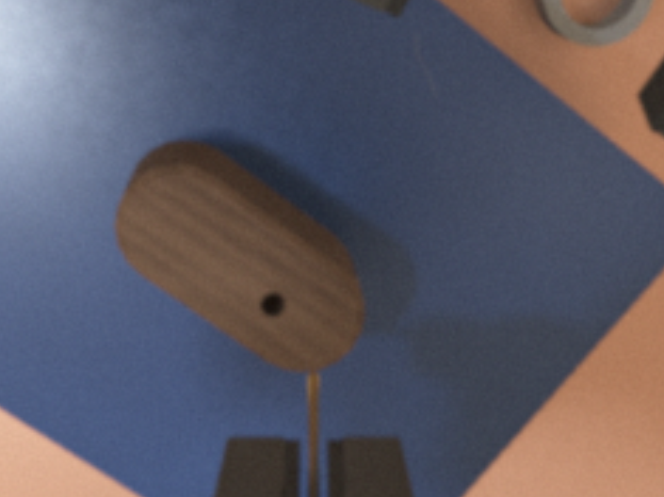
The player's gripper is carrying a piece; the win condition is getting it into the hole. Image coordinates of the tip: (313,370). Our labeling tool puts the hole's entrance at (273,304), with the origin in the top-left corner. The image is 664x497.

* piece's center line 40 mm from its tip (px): (313,476)
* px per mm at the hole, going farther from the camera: 5.3
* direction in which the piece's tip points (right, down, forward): [0.00, -0.31, 0.95]
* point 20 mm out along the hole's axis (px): (275,346)
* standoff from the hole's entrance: 2.4 mm
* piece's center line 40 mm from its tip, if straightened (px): (328,476)
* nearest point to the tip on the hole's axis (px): (273,309)
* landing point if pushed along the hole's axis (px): (312,365)

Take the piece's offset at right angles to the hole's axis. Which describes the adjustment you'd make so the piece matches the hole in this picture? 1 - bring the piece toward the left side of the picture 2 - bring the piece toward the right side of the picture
1

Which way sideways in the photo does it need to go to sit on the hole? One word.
left

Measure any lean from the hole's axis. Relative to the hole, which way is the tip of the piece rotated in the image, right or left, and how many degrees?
Right, 3.2 degrees

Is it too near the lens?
No

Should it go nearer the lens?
Yes

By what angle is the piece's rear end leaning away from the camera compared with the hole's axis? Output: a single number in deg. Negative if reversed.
-0.3
